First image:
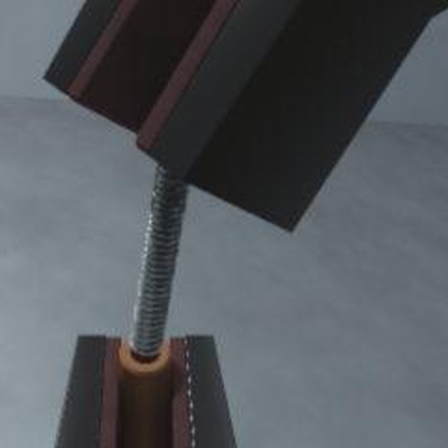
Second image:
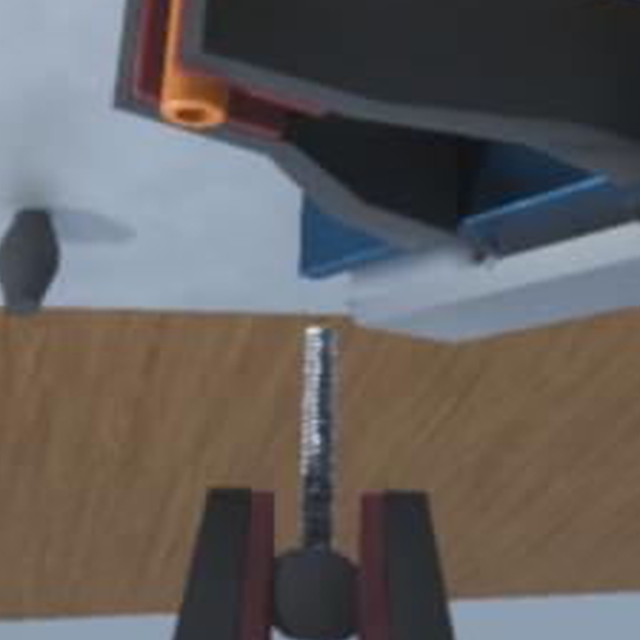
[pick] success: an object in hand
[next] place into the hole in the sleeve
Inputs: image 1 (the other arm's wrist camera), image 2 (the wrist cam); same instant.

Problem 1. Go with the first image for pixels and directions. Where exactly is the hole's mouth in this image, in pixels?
[145, 351]
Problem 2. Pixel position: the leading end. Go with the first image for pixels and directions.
[145, 344]
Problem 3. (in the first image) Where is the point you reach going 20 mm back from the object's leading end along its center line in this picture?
[171, 190]
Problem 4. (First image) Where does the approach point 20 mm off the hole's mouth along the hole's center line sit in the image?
[145, 247]
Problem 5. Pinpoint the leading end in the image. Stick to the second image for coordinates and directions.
[321, 332]
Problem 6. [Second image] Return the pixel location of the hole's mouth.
[193, 115]
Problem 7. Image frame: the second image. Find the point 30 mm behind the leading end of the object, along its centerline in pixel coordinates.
[315, 604]
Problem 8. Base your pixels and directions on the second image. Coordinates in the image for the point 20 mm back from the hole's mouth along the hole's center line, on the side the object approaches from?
[179, 274]
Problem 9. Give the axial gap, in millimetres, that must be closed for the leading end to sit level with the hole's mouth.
23.8 mm
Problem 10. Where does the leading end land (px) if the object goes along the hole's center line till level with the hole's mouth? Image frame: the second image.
[325, 153]
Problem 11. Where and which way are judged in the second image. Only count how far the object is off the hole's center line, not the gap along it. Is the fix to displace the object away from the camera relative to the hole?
No
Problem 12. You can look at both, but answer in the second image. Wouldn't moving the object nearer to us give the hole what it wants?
Yes
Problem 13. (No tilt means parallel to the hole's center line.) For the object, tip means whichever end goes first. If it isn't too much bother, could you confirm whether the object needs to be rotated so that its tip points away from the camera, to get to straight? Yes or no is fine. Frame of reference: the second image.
No
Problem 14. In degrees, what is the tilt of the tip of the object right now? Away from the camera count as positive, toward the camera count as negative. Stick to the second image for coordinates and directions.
+10°
